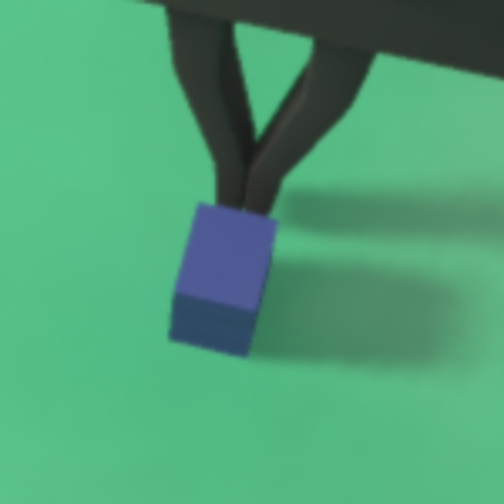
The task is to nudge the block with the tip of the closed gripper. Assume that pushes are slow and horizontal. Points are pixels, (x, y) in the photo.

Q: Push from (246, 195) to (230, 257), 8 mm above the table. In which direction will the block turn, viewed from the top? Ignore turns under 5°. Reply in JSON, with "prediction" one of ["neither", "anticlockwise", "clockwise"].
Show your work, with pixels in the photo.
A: In the photo, it goes mostly down.
The center of mass is at (222, 281). Projected to the push's height, it's at (221, 291).
The push's line passes through the center of mass.
Pushing down, through the center of mass, slides it with almost no turn.
Answer: {"prediction": "neither"}
